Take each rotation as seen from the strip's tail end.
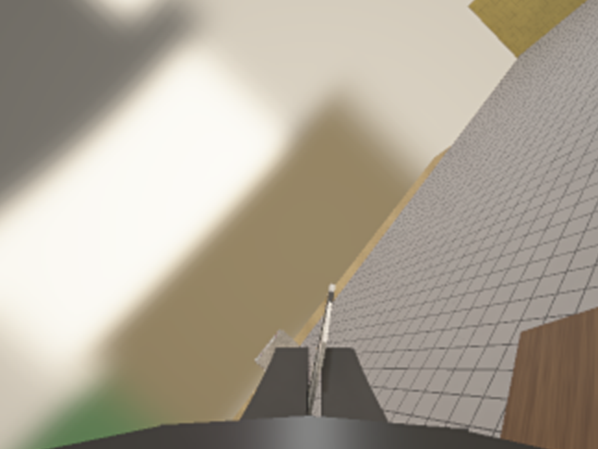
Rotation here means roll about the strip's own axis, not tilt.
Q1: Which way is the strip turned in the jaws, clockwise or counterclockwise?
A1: clockwise
